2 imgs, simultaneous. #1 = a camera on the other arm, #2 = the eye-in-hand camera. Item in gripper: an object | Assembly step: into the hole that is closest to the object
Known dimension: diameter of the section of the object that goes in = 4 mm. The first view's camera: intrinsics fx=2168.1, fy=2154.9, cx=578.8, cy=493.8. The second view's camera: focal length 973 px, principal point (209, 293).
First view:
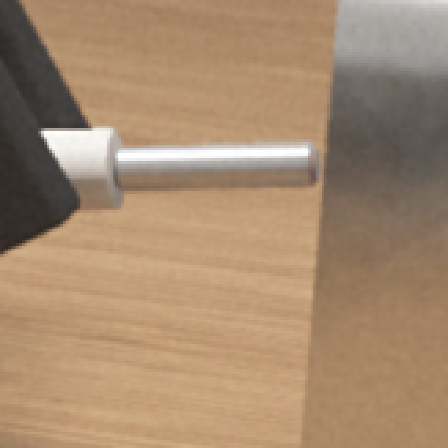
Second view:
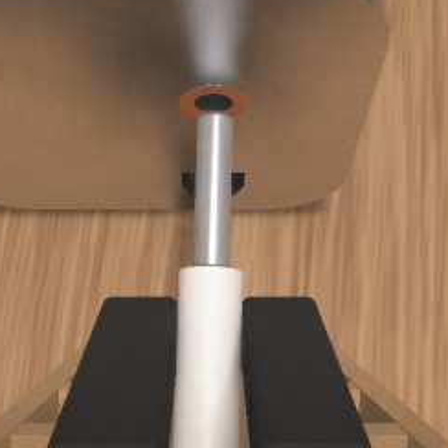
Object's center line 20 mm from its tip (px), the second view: (210, 290)
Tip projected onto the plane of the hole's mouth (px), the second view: (215, 100)
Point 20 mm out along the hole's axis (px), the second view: (213, 269)
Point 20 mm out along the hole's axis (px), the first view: (112, 147)
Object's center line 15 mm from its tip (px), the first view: (149, 169)
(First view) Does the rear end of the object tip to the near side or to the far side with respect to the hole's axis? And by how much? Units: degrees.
Far side, 3 degrees
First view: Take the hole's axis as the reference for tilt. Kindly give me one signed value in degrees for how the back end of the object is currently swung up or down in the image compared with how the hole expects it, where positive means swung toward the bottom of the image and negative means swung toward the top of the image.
+8°
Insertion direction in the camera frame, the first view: [0.99, 0.11, 0.06]
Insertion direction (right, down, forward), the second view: [0.00, -0.95, 0.30]
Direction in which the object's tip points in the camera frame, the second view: [0.03, -0.99, 0.15]
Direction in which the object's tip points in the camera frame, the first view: [1.00, -0.02, -0.02]
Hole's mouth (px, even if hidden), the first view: (338, 173)
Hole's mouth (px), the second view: (213, 103)
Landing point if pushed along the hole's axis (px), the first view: (338, 167)
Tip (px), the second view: (215, 115)
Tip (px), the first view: (317, 165)
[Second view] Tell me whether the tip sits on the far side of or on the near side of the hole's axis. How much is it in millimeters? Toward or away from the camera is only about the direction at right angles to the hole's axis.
Near side, 0.6 mm
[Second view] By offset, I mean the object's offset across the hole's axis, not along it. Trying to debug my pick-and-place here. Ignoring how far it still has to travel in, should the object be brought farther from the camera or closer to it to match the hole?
Farther
